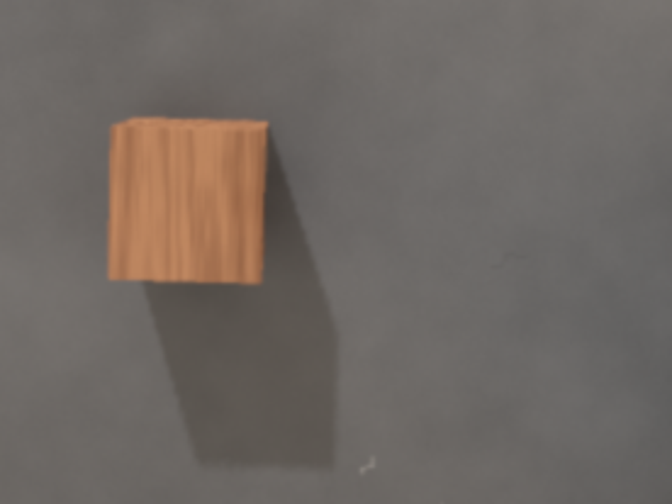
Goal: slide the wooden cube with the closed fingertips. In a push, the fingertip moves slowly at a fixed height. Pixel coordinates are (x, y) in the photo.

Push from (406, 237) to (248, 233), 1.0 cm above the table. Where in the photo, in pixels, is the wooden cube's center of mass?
(193, 194)

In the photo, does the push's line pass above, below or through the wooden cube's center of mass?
Below it

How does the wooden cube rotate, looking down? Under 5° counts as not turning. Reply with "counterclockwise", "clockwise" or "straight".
clockwise
